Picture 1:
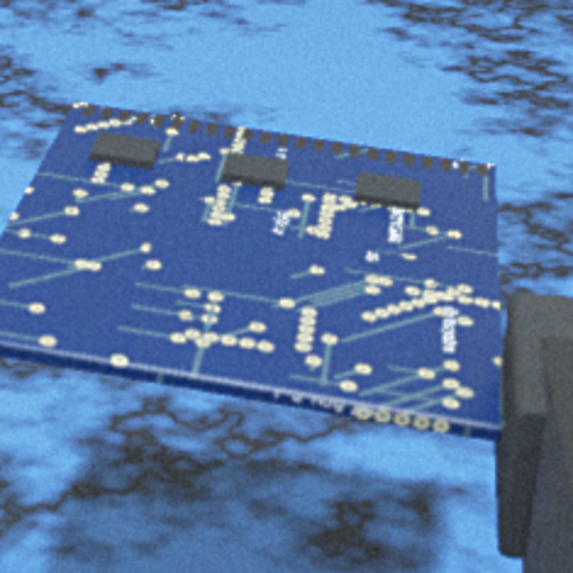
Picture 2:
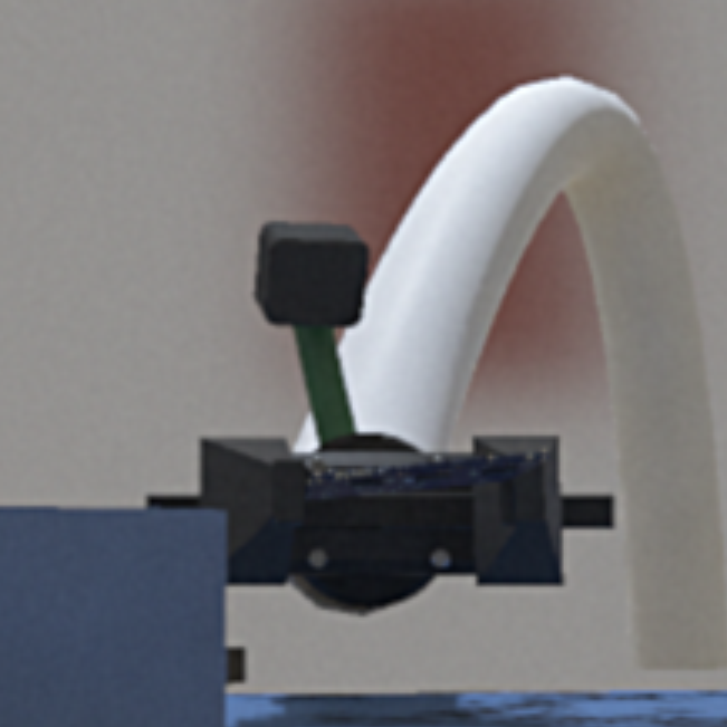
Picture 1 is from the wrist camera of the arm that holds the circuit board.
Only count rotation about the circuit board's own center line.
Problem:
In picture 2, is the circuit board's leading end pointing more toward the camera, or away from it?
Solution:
Toward

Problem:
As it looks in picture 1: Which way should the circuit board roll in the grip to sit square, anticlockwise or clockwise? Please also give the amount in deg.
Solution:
Anticlockwise, 5°

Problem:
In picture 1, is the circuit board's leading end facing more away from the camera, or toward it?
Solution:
Away

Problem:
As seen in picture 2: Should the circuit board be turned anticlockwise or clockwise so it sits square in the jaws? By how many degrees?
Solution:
Clockwise, 5°
